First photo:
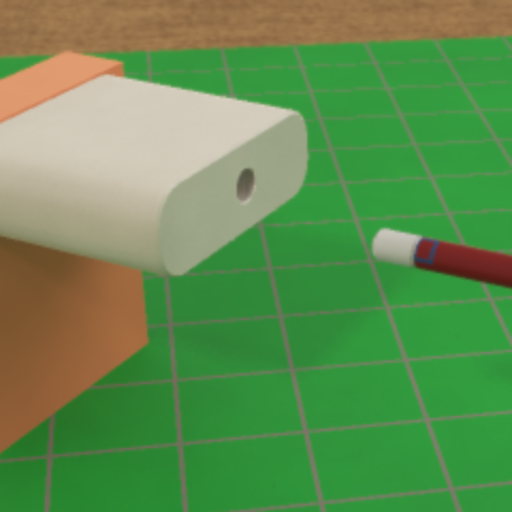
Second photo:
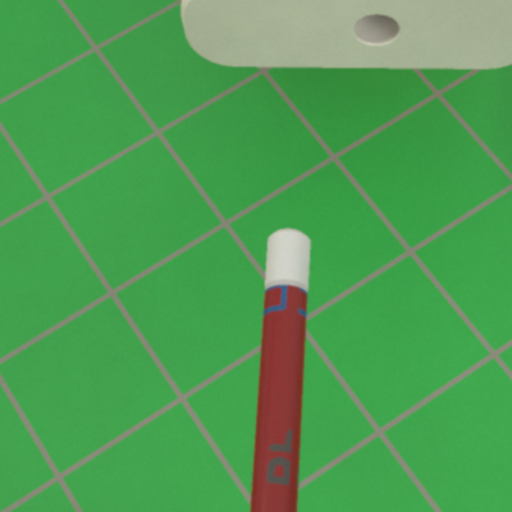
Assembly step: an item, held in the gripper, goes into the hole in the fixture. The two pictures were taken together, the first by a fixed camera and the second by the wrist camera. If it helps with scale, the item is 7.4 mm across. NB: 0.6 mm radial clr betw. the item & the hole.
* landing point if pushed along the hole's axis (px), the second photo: (301, 30)
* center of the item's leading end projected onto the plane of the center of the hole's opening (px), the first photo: (214, 207)
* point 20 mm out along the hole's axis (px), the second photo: (374, 120)
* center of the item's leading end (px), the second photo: (289, 236)
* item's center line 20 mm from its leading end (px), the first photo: (457, 260)
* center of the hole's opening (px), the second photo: (376, 30)

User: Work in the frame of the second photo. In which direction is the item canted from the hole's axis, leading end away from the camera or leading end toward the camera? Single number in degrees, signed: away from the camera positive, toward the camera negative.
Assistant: 1
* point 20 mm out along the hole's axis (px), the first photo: (317, 200)
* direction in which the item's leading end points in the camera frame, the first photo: [-0.92, -0.20, 0.35]
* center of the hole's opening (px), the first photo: (246, 185)
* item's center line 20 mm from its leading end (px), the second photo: (283, 342)
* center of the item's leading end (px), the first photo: (377, 243)

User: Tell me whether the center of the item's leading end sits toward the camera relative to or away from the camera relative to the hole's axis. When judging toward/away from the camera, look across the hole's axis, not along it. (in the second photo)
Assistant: away

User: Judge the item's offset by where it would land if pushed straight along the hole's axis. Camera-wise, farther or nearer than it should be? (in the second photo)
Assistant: Farther
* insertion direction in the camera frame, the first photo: [-0.92, -0.22, 0.34]

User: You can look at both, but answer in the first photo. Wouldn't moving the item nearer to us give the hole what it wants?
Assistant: No

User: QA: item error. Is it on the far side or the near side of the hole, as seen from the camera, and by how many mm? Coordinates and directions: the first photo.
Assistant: Near side, 12.5 mm

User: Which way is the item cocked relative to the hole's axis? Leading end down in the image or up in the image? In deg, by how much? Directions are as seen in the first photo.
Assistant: down, 1°
